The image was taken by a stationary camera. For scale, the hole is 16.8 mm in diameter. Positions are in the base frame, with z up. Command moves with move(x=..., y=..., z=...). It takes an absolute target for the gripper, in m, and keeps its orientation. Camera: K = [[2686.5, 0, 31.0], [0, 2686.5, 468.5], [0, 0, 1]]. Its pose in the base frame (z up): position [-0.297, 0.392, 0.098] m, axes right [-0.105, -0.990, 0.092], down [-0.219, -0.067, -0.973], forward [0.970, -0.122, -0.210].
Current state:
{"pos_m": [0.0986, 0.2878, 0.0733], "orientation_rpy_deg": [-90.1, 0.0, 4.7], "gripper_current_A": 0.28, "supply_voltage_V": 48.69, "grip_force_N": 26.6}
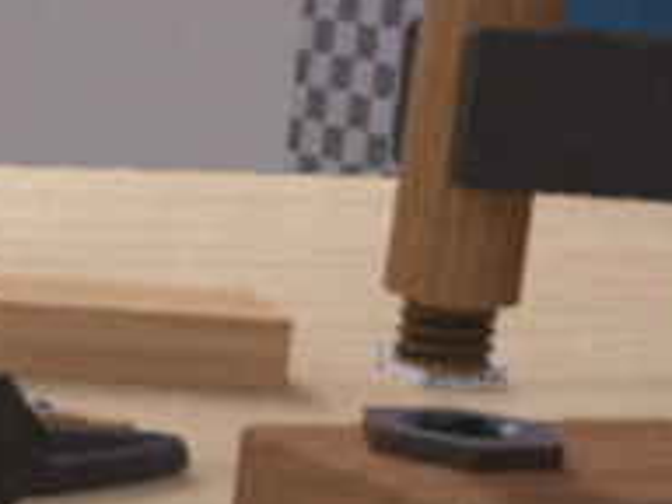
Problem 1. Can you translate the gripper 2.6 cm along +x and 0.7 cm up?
move(x=0.1246, y=0.2878, z=0.0803)
